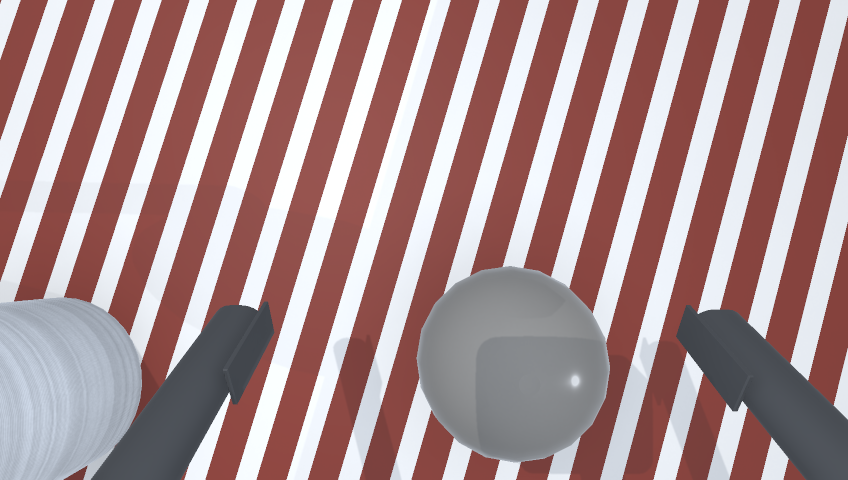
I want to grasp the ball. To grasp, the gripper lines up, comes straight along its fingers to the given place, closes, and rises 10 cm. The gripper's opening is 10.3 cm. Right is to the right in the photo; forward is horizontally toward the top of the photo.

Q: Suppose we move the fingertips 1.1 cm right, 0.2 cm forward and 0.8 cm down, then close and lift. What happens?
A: It slips out of the fingers as they lift.
